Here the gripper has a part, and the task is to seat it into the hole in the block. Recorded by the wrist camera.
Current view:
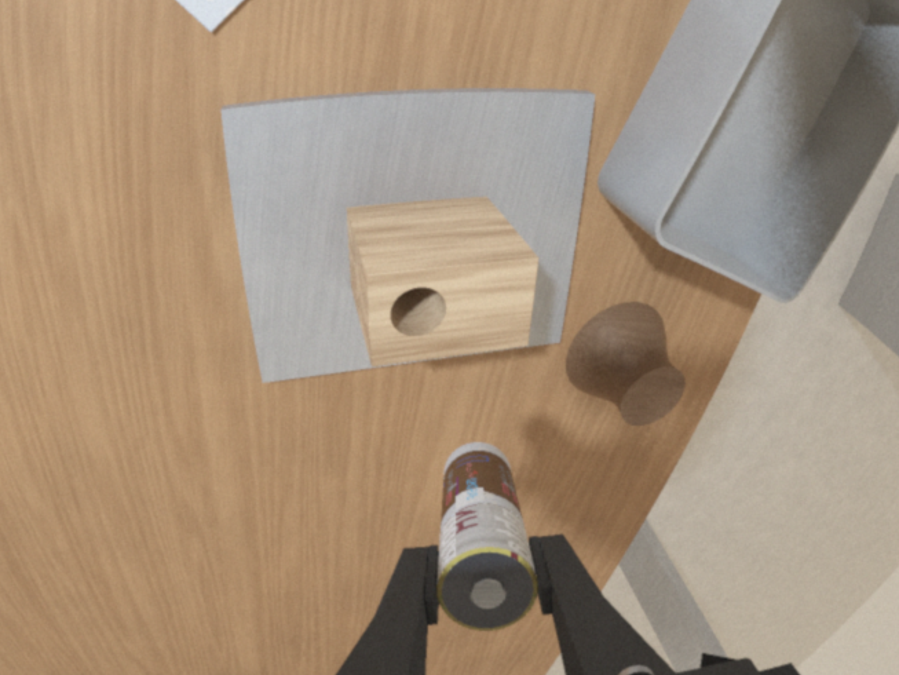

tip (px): [477, 473]
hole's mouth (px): [418, 312]
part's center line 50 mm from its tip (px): [483, 547]
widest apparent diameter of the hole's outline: 58 px
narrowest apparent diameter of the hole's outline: 47 px
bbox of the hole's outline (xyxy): [390, 287, 446, 336]
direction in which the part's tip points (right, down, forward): [0.00, -0.17, 0.99]
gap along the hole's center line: 69.2 mm
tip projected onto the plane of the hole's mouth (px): [426, 347]
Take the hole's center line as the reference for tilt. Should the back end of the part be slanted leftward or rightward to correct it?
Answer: It should be slanted rightward.
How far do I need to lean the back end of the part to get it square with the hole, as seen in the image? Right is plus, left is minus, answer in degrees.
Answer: 5.7°
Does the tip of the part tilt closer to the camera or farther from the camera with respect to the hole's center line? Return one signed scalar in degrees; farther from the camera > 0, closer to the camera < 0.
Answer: 30.8
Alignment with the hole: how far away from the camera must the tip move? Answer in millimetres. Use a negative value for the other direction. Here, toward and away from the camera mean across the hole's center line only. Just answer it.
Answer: -17.1
